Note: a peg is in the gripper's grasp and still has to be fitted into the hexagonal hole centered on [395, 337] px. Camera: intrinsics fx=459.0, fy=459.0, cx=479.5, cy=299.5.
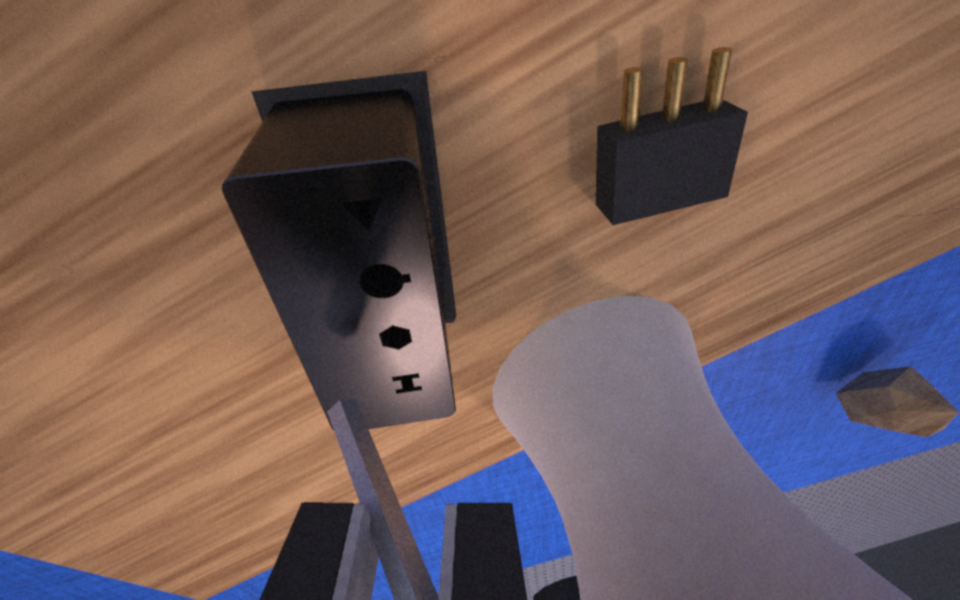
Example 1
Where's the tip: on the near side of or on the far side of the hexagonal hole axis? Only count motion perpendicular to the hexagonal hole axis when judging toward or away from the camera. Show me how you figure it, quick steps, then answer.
Tip at [343, 409], hexagonal hole at [395, 337]
Gap along the axis ≈ 13.2 mm
Pushed straight in, it lands at [348, 364]
Its miss has a component of 28.1 px to the far side
Scale that way ≈ 2.99 px/mm
Offset = 28.1 / 2.99 = 9.4 mm
Answer: Far side
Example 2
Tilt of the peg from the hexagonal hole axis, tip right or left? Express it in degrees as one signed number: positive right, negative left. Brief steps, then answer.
Tip at [343, 409]
30 mm back along its center line: [393, 538]
If it were straight, that would be at [328, 556]
The difference has a component of 64.5 px right
At about 6.06 px/mm, that's 64.5 / 6.06 = 10.6 mm
Its rear end leans asin(10.6 / 30) = 21° that way, so its tip points left
Answer: -21
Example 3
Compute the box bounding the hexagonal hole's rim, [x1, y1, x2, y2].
[379, 325, 412, 349]
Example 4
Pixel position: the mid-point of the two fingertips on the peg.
[411, 522]
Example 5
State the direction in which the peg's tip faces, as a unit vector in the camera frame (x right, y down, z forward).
[-0.48, -0.59, 0.65]
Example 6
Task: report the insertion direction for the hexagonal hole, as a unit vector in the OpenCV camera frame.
[-0.14, -0.64, 0.76]
